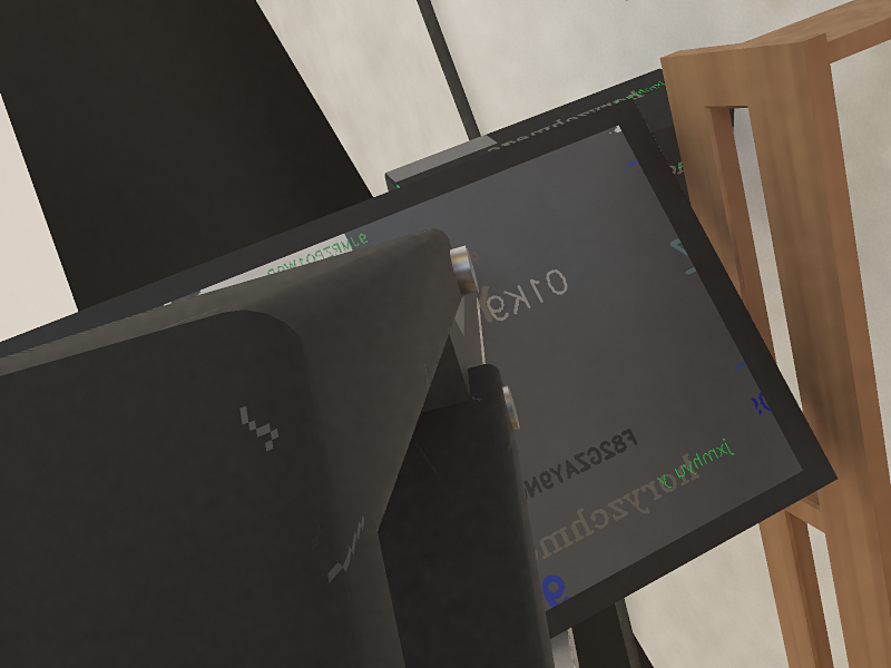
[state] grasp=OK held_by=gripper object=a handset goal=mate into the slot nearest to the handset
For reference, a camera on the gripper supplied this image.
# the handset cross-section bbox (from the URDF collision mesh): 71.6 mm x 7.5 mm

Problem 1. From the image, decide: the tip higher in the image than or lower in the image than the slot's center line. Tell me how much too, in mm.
8 mm higher
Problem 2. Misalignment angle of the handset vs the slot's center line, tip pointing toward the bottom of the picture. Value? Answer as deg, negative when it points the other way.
0
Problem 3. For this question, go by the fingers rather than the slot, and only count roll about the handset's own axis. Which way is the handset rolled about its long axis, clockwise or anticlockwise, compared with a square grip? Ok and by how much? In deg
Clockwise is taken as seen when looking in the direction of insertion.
31° anticlockwise
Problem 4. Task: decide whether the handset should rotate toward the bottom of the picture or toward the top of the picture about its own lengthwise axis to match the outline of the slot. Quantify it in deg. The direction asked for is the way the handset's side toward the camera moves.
29° down
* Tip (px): (721, 287)
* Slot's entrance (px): (765, 320)
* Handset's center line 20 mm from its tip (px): (623, 333)
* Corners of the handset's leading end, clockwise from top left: (632, 97), (838, 478), (811, 481), (617, 117)
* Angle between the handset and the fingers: 68°
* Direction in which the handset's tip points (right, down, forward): [0.89, -0.39, 0.24]
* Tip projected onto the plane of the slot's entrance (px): (744, 276)
